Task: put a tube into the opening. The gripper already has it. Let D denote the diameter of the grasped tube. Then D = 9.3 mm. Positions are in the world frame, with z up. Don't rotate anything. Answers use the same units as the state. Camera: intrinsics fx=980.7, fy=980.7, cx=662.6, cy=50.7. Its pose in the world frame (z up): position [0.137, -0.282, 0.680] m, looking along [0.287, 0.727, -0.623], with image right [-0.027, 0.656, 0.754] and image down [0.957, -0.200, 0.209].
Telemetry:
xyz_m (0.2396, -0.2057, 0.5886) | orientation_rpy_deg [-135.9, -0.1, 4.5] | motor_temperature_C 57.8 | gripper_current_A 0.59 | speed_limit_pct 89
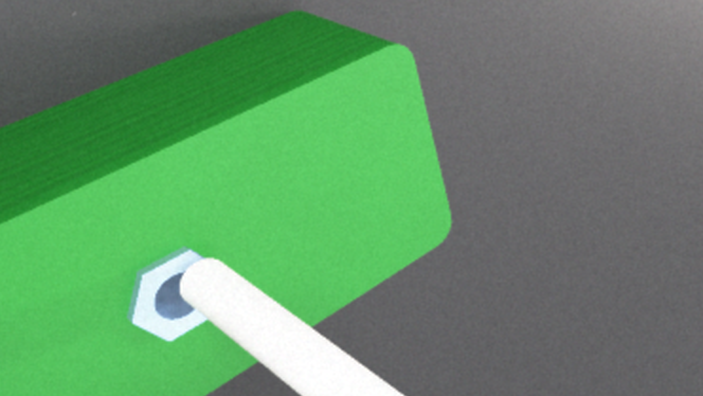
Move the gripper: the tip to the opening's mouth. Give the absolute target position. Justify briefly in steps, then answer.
Now at (0.2396, -0.2057, 0.5886)
Move by (0.0017, -0.0044, -0.0009)
x: 0.2396 + 0.0017 = 0.2413
y: -0.2057 - 0.0044 = -0.2101
z: 0.5886 - 0.0009 = 0.5877
Answer: (0.2413, -0.2101, 0.5877)
